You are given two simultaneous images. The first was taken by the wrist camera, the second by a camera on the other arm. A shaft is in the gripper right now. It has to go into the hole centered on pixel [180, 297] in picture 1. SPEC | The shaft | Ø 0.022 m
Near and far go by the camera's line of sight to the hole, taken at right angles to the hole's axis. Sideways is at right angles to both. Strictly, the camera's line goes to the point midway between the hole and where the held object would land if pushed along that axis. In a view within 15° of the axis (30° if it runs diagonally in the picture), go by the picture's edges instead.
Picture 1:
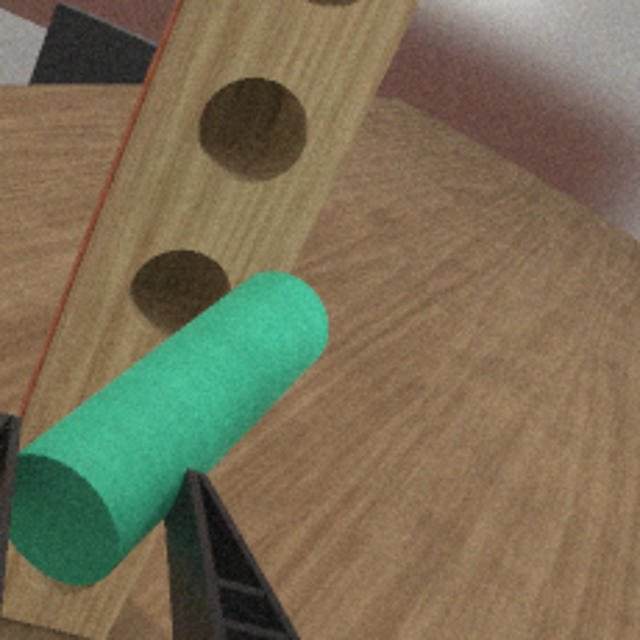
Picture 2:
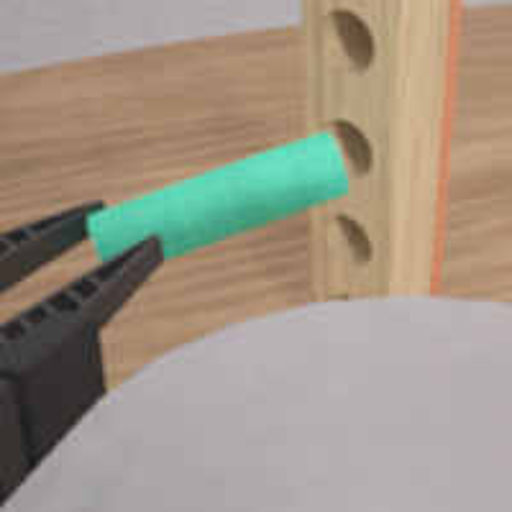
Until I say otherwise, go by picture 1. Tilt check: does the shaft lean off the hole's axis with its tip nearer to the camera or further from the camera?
further
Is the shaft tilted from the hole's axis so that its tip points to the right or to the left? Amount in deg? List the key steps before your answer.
Tip at [279, 321]
50 mm back along its center line: [160, 427]
If it were straight, that would be at [330, 460]
The difference has a component of 155.3 px to the left
At about 6.05 px/mm, that's 155.3 / 6.05 = 25.7 mm
Its back end leans asin(25.7 / 50) = 31° that way, so its tip points to the right
Answer: 31° right
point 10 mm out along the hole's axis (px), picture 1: [184, 316]
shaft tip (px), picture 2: [336, 162]
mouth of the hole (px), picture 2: [346, 148]
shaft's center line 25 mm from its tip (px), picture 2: [264, 188]
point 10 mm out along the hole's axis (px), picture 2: [329, 160]
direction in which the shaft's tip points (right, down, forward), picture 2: [0.91, -0.34, 0.24]
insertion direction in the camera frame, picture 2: [0.56, -0.49, 0.67]
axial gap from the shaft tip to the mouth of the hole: 24.6 mm
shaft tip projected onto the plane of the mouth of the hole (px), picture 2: [380, 132]
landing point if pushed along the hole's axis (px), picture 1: [260, 273]
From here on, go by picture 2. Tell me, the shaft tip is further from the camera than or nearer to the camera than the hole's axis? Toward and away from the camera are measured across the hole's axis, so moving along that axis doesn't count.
nearer
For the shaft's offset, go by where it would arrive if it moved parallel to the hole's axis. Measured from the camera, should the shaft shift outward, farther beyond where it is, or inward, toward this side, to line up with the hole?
Outward
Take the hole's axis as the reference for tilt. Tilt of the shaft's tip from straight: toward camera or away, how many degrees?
Toward, 30°
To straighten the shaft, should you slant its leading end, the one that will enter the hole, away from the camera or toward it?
away
